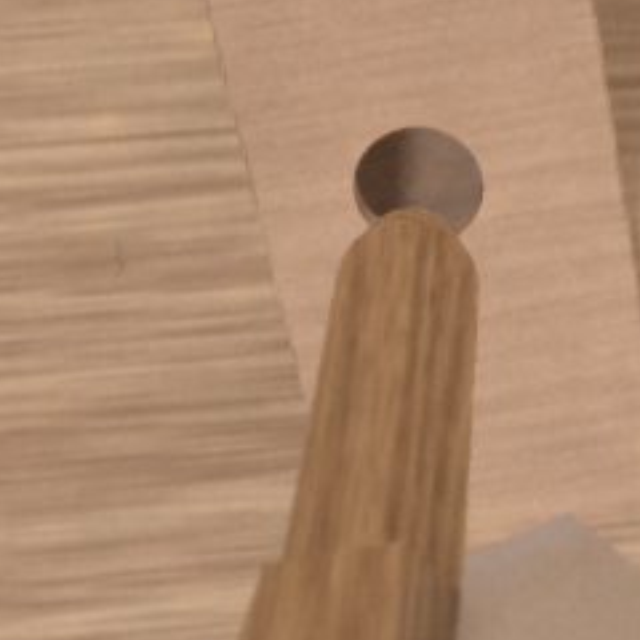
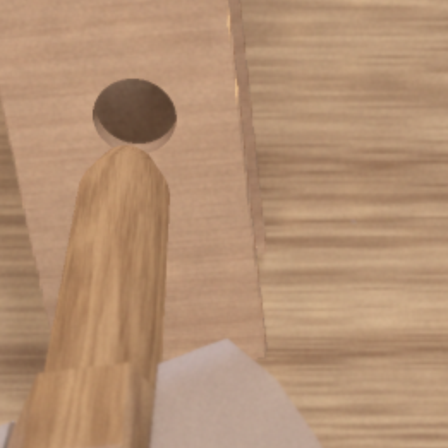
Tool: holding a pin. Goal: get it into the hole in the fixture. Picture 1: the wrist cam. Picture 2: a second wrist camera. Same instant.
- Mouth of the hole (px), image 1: (418, 187)
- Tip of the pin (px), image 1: (412, 248)
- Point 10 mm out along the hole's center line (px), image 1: (416, 228)
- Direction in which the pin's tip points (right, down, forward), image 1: [-0.05, -0.49, 0.87]
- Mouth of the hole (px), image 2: (134, 117)
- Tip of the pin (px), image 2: (126, 171)
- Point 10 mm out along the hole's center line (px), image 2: (128, 146)
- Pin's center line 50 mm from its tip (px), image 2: (102, 378)
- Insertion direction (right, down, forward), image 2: [-0.01, -0.51, 0.86]
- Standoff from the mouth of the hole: 16 mm
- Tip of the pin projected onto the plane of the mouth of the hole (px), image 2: (136, 121)
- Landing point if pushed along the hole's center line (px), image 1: (415, 180)

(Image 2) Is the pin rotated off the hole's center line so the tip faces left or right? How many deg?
Left, 2 deg

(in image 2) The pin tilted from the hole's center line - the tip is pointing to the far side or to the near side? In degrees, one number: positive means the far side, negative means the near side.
2

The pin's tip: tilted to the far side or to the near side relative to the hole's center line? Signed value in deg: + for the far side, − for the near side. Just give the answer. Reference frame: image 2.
2

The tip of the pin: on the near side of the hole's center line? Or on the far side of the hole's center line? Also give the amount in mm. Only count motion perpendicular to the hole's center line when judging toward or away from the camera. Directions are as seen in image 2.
Far side, 1 mm

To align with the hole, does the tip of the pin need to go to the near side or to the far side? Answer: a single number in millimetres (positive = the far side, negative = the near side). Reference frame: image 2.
-1
